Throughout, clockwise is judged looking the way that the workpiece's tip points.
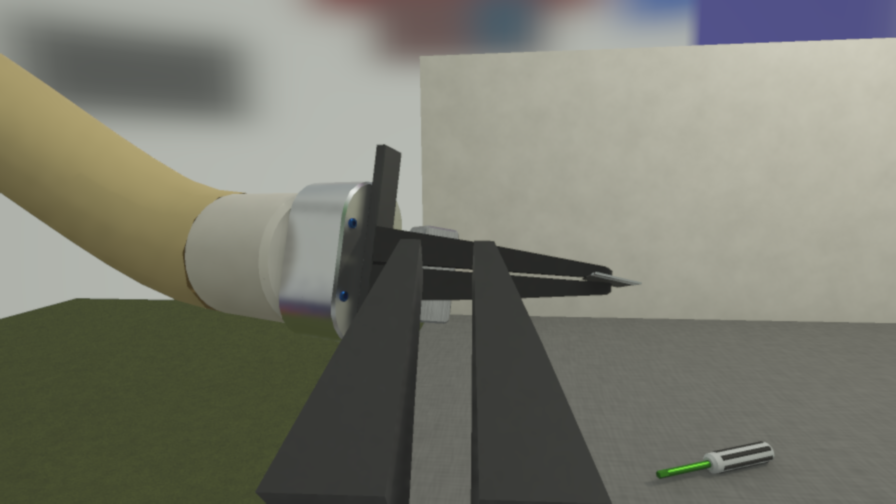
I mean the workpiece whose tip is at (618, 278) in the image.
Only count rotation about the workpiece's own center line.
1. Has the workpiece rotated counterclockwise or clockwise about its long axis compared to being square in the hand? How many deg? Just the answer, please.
counterclockwise, 8 degrees

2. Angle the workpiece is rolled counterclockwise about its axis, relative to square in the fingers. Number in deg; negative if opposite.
+8

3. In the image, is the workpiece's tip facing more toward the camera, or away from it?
toward
